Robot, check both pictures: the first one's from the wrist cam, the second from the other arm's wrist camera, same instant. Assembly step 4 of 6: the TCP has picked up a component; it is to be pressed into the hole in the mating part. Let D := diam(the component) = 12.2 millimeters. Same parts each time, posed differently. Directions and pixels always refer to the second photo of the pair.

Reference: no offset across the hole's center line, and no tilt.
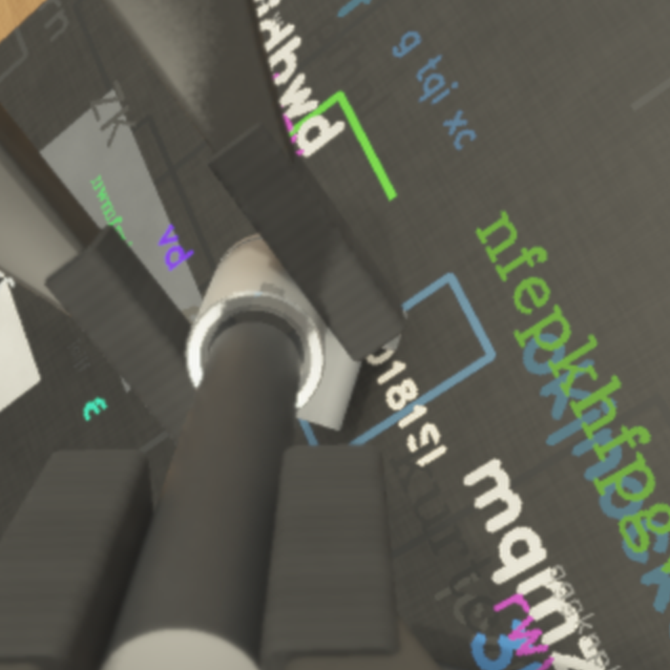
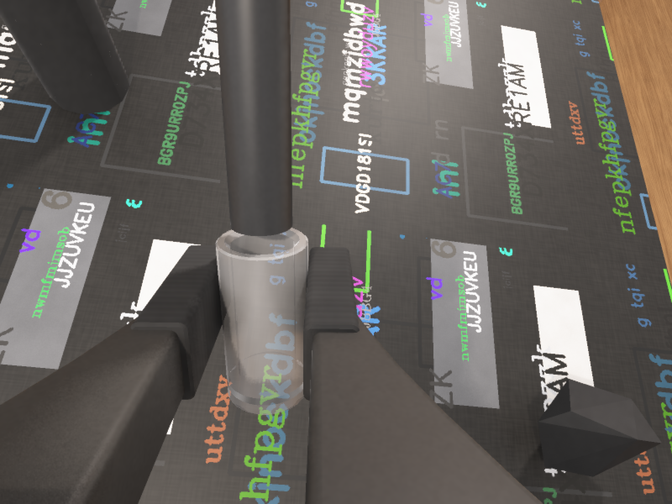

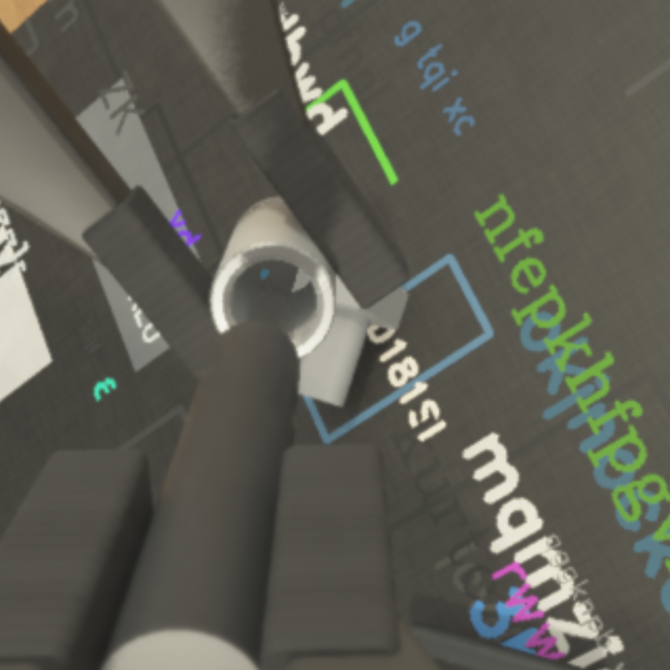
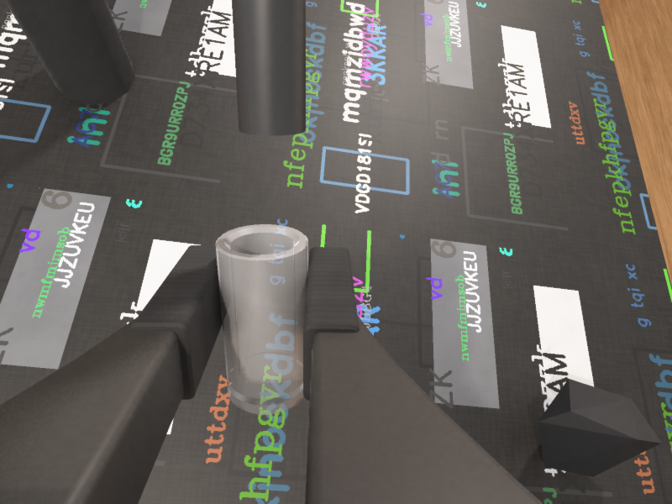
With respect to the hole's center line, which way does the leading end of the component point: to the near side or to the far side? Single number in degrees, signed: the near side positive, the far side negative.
0

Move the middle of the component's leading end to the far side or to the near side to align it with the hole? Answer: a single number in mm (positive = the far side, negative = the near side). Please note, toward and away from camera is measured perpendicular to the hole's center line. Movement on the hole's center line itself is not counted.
-0.7

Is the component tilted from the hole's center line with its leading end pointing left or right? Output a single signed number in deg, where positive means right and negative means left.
0
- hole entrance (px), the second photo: (262, 239)
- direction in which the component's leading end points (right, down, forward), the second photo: [-0.02, 0.92, 0.40]

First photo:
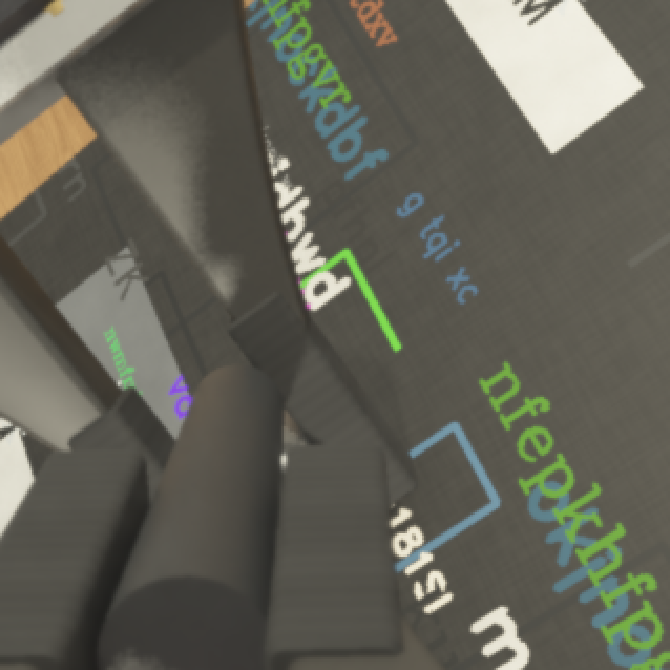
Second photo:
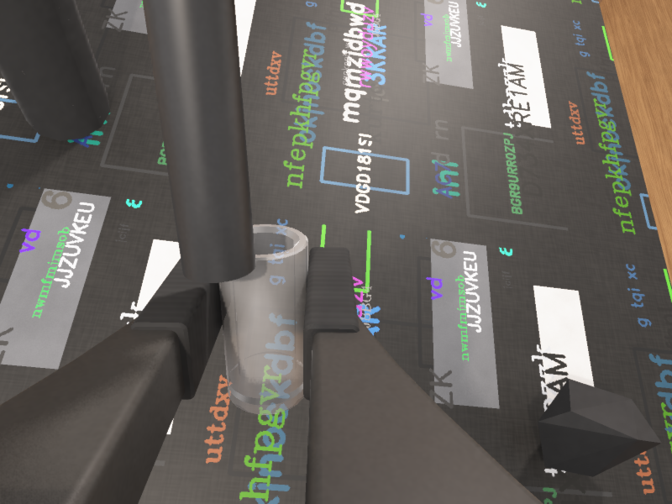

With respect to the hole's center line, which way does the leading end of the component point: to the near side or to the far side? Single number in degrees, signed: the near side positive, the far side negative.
2

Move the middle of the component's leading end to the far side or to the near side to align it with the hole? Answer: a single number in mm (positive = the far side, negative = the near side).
13.5

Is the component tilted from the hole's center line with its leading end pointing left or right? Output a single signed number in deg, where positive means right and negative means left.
2
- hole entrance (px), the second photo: (262, 239)
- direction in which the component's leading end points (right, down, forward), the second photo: [0.01, 0.92, 0.38]

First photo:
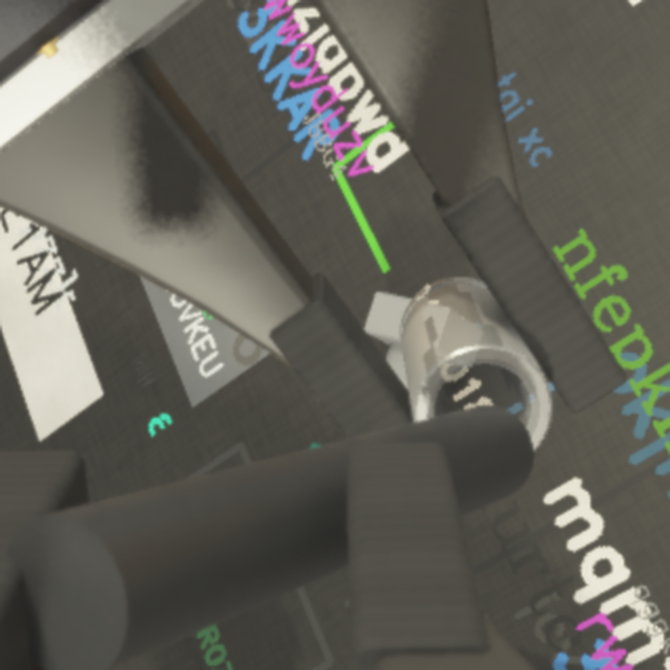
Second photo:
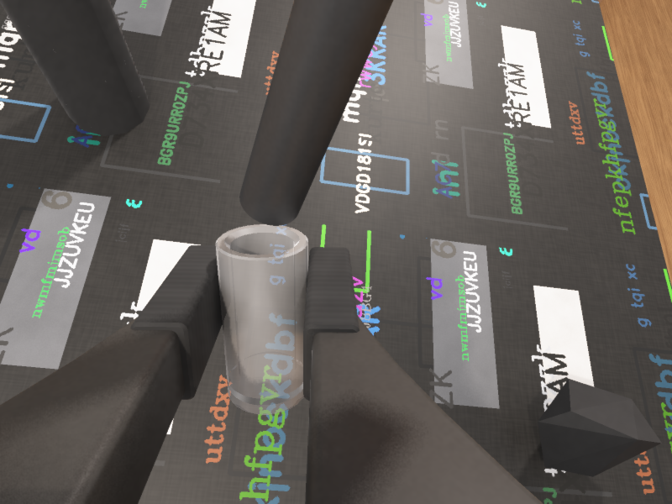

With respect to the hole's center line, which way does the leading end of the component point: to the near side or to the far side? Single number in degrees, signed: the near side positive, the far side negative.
-31

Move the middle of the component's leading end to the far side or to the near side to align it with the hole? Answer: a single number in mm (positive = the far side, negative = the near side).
-2.0

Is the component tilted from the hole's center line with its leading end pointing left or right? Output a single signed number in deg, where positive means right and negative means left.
-14
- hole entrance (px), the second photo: (262, 239)
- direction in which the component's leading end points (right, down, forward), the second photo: [-0.34, 0.57, 0.75]

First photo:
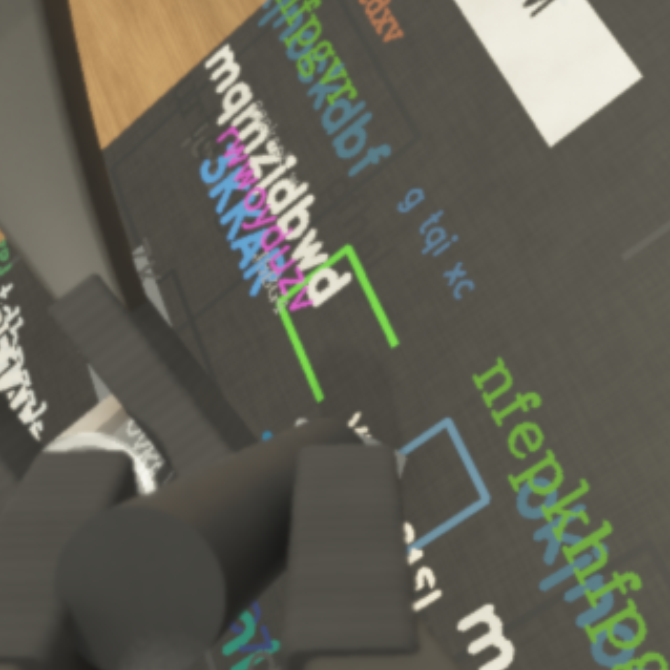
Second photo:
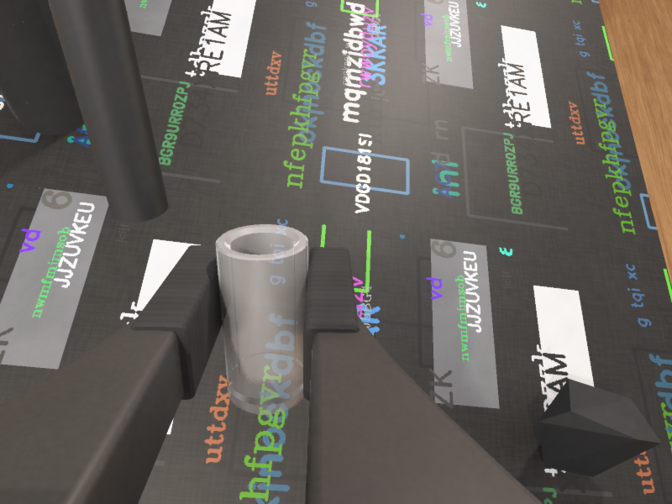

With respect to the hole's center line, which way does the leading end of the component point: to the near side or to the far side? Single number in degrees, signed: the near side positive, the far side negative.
-9

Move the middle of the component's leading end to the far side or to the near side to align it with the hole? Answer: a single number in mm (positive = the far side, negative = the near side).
-21.6

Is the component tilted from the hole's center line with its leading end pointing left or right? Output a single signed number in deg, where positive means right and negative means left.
4
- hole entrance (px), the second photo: (262, 239)
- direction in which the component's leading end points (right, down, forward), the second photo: [0.00, 0.83, 0.56]
